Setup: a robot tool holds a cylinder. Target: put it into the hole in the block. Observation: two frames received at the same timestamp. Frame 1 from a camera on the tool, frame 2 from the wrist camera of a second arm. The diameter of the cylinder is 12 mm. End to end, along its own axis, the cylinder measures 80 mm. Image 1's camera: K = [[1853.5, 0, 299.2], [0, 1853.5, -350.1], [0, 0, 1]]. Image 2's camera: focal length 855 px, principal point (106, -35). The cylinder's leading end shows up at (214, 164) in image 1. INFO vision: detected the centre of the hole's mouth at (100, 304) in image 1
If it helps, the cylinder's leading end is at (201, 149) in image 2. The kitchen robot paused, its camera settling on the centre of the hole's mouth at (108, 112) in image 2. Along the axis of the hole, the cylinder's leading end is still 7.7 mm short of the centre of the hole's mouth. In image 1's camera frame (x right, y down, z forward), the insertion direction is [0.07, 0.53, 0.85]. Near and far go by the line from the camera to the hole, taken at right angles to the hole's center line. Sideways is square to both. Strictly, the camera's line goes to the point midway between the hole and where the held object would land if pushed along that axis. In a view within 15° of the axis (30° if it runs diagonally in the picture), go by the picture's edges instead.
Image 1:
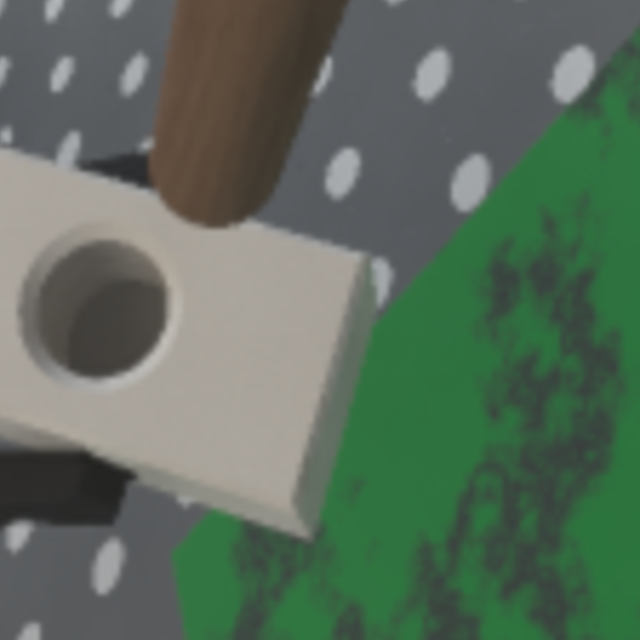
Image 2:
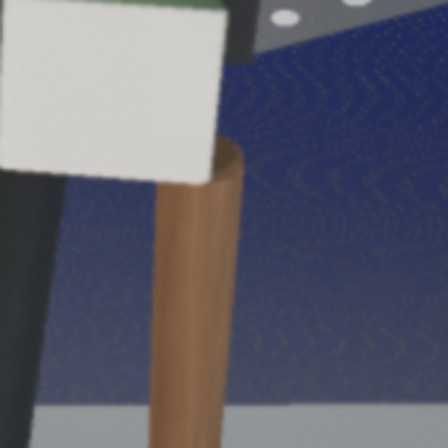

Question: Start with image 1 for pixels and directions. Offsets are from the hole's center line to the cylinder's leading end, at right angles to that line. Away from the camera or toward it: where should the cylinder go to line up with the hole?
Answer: Toward it
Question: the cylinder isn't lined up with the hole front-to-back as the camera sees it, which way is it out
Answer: back, away from the camera
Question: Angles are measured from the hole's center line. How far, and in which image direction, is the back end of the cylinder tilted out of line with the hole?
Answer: 9.7° to the right
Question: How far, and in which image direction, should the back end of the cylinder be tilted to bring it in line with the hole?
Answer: 9.7° to the left
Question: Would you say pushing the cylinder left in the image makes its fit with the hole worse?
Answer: No
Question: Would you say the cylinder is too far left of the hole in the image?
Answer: No
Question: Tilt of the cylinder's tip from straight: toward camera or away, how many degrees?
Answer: Away, 5.7°
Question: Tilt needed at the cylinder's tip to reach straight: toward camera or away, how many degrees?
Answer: Toward, 5.7°
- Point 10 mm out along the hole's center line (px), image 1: (81, 278)
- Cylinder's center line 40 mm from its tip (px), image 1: (259, 3)
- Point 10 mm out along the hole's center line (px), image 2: (103, 183)
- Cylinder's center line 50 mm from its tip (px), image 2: (186, 405)
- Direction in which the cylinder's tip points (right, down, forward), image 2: [0.00, -0.92, -0.40]
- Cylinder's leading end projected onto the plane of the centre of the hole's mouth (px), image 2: (206, 97)
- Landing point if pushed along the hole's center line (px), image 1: (223, 188)
